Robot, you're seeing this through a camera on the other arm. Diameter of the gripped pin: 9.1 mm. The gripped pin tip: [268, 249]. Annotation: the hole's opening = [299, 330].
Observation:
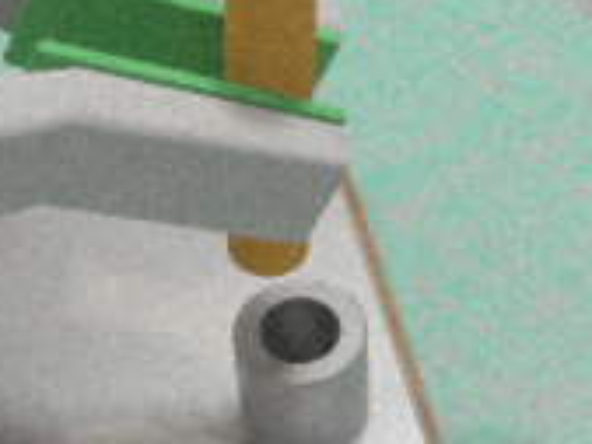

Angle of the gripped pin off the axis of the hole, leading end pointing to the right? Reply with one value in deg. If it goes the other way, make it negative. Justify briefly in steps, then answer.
Leading end at [268, 249]
30 mm back along its center line: [270, 62]
If it were straight, that would be at [252, 65]
The difference has a component of 17.3 px to the right
At about 9.95 px/mm, that's 17.3 / 9.95 = 1.7 mm
Its tail end leans asin(1.7 / 30) = 3° that way, so its leading end points to the left
Answer: -3

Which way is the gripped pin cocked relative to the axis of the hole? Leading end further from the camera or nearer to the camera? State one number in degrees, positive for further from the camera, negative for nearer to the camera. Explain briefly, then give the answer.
Leading end at [268, 249]
30 mm back along its center line: [270, 62]
If it were straight, that would be at [252, 65]
The difference has a component of 1.6 px further from the camera
At about 7.18 px/mm, that's 1.6 / 7.18 = 0.2 mm
Its tail end leans asin(0.2 / 30) = 0° that way
Answer: 0

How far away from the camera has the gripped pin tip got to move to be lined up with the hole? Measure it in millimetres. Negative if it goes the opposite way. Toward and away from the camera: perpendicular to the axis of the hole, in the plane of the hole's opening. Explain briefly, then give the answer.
Leading end at [268, 249], hole at [299, 330]
Gap along the axis ≈ 13.4 mm
Pushed straight in, it lands at [274, 320]
Its miss has a component of 11.6 px further from the camera
Scale that way ≈ 6.89 px/mm
Offset = 11.6 / 6.89 = 1.7 mm
Answer: -1.7

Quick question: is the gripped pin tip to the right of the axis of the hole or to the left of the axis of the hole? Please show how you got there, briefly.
Leading end at [268, 249], hole at [299, 330]
Gap along the axis ≈ 13.4 mm
Pushed straight in, it lands at [274, 320]
Its miss has a component of 24.7 px to the left
Scale that way ≈ 8.66 px/mm
Offset = 24.7 / 8.66 = 2.9 mm
Answer: Left
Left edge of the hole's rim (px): [258, 333]
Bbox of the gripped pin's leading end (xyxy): [233, 223, 302, 276]
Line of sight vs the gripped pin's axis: 39°
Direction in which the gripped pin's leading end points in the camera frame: [-0.10, 0.64, 0.76]
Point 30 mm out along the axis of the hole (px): [288, 161]
